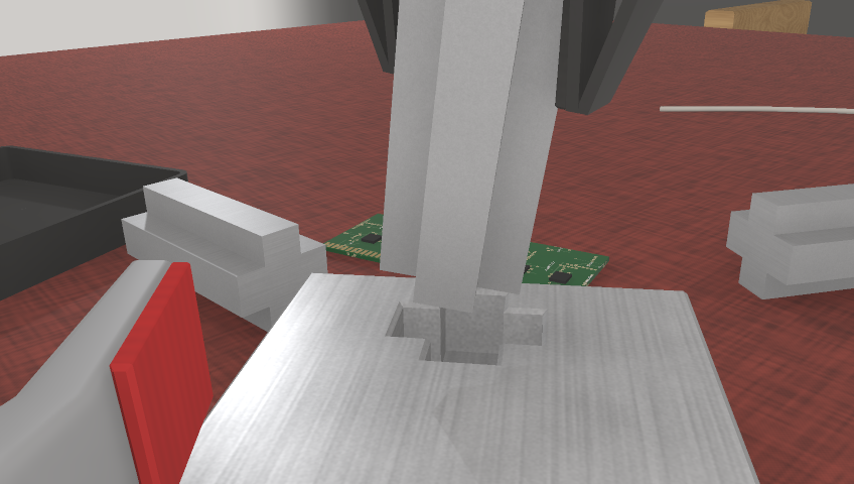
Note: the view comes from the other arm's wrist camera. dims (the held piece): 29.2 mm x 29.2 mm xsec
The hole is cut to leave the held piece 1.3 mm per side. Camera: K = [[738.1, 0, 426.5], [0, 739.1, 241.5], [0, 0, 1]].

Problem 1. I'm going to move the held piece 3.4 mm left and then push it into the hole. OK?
No. That move goes the wrong way. Tilt the held piece's rear end 7 degrees left and 11 degrees away from the camera, pivoting on its tip. Shift the held piece 3.4 mm right. Then slide it straight in.
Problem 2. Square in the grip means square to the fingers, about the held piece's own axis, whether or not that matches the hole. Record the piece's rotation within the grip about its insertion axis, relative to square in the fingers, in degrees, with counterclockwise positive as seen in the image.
+28°
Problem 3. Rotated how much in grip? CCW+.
+28°
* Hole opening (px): [468, 322]
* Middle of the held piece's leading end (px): [452, 266]
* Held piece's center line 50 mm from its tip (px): [485, 33]
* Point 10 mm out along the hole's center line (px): [468, 280]
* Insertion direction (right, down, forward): [0.02, 0.93, 0.38]
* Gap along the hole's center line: 13.3 mm
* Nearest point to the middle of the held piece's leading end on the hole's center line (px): [468, 266]
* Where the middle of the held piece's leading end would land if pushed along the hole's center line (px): [453, 321]
